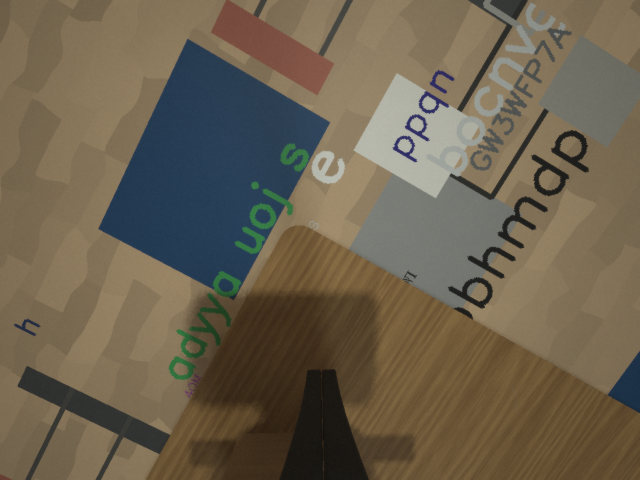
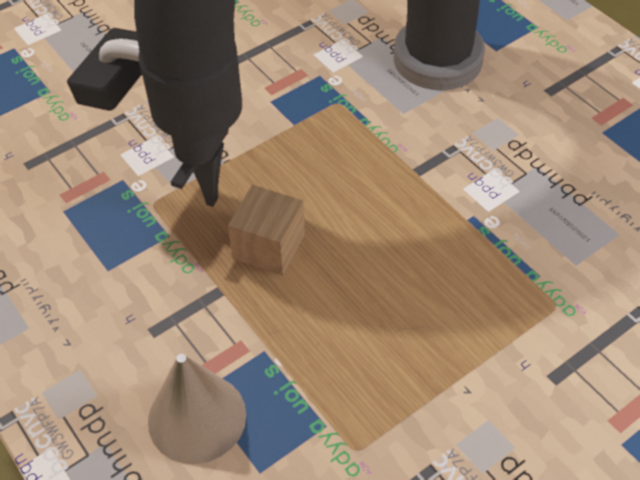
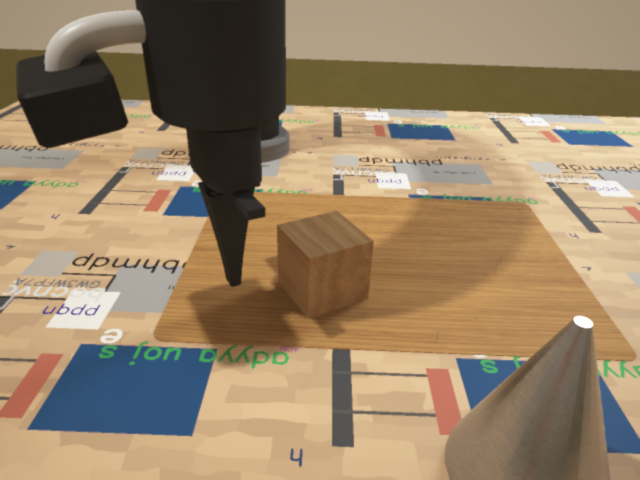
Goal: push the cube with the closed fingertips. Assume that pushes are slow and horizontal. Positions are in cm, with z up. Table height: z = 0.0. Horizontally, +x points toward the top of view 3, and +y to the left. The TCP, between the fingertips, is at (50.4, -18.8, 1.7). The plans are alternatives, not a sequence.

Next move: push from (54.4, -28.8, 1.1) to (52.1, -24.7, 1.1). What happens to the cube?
It slides along with almost no turn.

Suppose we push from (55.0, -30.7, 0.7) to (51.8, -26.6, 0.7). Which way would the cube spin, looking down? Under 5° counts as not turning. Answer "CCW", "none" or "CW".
CW

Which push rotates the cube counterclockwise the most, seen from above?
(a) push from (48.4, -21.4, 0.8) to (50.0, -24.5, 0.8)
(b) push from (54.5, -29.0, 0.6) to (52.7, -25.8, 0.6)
(a)

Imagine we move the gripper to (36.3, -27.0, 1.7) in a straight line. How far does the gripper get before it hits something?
All the way

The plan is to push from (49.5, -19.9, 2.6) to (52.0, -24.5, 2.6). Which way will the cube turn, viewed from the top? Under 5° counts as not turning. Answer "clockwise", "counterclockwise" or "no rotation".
no rotation

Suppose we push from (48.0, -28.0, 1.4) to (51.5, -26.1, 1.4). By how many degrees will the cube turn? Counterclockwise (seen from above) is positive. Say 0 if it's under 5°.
8

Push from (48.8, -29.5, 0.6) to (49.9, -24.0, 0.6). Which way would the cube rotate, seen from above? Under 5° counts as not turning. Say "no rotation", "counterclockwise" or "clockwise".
clockwise

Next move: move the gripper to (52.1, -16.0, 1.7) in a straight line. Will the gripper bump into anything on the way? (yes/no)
no

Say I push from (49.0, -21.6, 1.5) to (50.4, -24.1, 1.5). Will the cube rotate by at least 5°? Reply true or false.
true

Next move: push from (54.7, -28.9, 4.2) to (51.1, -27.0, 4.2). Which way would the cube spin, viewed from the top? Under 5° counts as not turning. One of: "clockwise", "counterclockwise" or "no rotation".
clockwise
